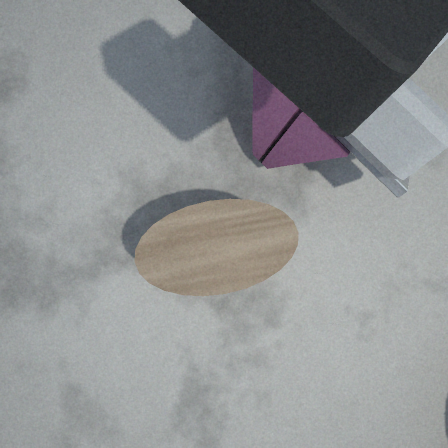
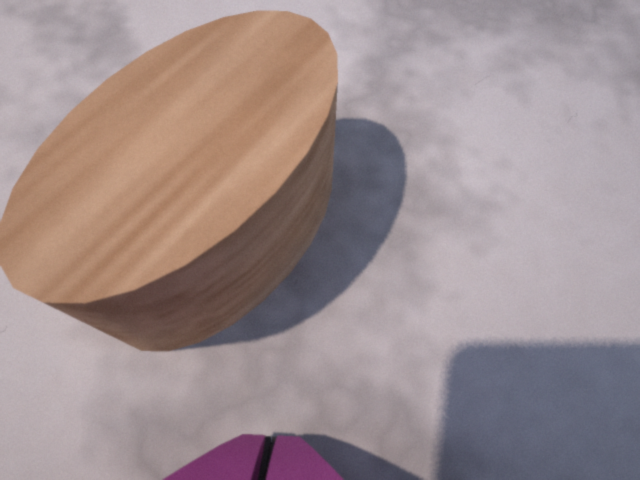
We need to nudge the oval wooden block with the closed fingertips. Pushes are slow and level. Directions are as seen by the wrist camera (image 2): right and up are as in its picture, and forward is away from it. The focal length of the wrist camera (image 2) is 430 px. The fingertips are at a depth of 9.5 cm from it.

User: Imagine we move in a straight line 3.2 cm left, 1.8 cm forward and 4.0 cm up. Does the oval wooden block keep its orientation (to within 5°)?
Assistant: No.

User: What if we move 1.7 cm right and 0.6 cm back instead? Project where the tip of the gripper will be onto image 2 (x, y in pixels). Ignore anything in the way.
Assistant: (350, 462)

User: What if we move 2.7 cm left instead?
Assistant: (147, 446)

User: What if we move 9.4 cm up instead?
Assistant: (271, 23)
